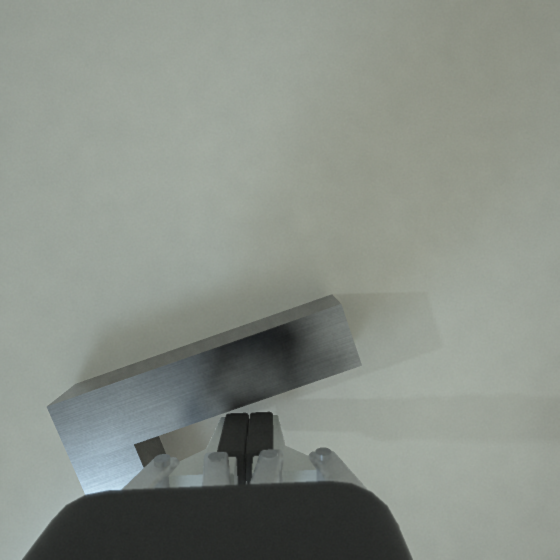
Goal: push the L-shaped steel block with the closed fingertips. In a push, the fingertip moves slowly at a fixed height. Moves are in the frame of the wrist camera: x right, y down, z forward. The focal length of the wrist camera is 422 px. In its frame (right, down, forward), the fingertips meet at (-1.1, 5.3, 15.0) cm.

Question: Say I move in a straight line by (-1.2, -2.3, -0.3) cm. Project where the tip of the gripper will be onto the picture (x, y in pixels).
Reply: (215, 364)

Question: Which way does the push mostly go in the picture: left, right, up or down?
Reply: up

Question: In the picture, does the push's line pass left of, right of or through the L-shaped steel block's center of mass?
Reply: Right of it

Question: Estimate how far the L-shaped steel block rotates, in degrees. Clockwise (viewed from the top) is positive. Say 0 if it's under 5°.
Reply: -19
